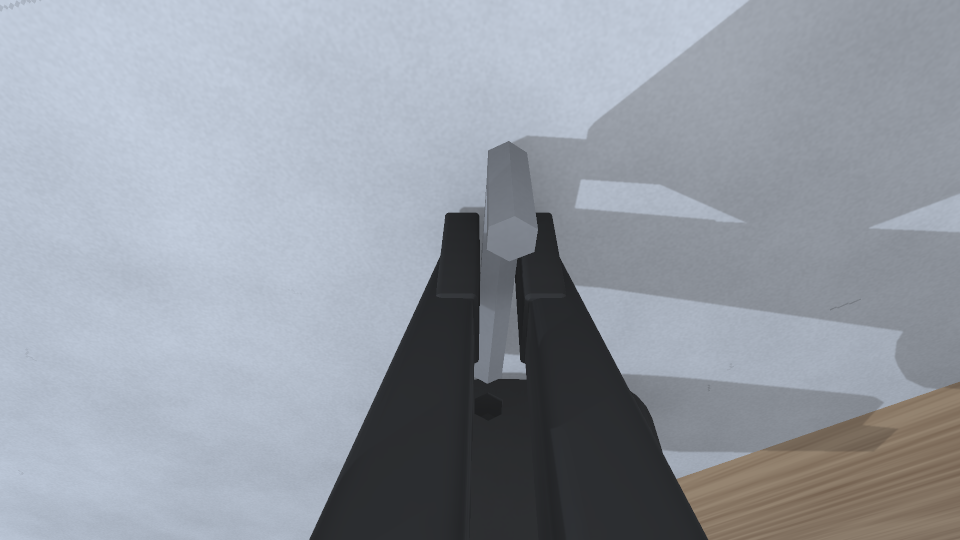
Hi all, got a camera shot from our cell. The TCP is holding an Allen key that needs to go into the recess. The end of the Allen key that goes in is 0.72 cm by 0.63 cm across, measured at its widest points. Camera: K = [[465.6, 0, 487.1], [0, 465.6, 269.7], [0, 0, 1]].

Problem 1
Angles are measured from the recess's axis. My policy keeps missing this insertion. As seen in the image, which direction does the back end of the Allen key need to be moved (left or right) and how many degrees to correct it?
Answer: Left, 3 degrees
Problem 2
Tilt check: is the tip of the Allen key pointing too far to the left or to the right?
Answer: left
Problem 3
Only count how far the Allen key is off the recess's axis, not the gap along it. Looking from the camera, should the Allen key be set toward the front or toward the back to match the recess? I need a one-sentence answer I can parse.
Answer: It should be set toward the front.
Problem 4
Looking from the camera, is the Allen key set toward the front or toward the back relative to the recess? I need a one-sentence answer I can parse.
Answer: It is set toward the back.
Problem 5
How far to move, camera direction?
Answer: 4.2 mm toward the camera.
